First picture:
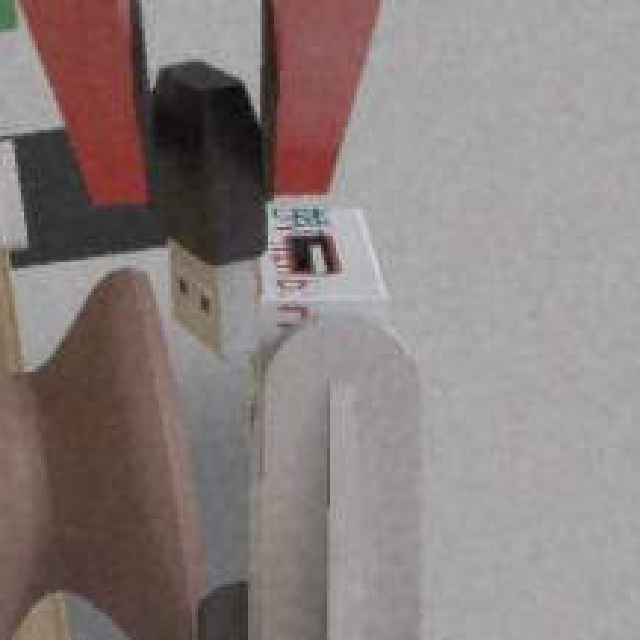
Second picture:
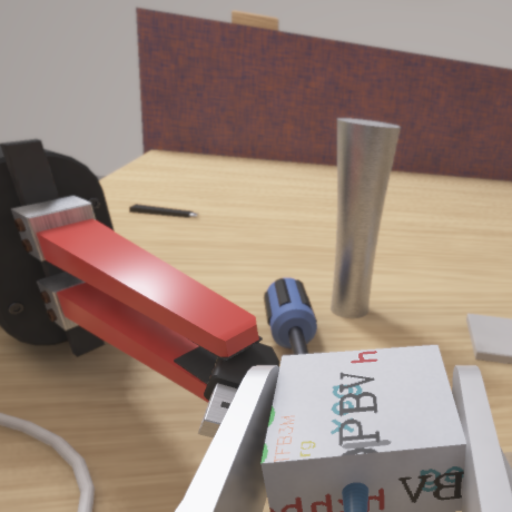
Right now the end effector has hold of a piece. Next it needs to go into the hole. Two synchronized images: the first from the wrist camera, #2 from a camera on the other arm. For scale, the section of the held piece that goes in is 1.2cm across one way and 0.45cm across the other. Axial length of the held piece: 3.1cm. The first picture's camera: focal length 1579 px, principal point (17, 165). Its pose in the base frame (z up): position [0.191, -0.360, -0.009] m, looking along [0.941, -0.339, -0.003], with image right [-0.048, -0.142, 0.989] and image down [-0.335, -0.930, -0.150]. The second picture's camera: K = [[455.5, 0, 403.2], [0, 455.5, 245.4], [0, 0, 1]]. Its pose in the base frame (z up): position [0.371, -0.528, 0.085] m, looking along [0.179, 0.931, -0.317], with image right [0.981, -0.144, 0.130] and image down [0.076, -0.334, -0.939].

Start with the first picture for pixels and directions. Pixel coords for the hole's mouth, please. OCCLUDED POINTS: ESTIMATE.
(311, 254)
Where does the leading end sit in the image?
(213, 335)
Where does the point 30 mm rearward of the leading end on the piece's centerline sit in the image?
(201, 87)
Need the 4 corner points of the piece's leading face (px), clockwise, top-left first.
(172, 320), (205, 311), (257, 351), (221, 360)
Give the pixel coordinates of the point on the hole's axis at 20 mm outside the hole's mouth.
(313, 108)
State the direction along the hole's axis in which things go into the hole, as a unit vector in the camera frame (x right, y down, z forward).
[0.05, 0.95, 0.32]
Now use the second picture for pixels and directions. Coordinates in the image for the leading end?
(228, 434)
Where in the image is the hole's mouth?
(353, 380)
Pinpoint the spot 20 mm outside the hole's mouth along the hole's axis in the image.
(352, 325)
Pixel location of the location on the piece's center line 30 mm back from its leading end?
(251, 352)
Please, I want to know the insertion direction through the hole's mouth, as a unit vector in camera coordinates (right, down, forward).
[0.11, 0.42, -0.90]
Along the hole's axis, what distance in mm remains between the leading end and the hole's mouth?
1.2 mm
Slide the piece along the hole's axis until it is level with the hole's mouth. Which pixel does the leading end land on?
(227, 438)
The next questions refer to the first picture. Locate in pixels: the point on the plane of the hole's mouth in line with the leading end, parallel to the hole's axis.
(213, 345)
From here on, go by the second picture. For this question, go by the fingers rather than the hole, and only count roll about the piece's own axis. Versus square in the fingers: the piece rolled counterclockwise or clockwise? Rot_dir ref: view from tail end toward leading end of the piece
counterclockwise
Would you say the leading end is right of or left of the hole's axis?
left
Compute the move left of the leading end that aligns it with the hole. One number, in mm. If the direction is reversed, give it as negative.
-24.2
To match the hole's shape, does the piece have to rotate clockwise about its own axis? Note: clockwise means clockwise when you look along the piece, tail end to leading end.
yes
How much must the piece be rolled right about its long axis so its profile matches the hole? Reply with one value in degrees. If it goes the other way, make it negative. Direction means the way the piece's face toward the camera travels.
-28
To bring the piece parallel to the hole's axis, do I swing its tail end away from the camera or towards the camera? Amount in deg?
towards, 2°
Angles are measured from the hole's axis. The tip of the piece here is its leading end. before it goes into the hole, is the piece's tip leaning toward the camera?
yes
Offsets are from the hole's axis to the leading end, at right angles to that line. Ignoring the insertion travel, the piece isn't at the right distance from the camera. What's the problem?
It's too far from the camera.
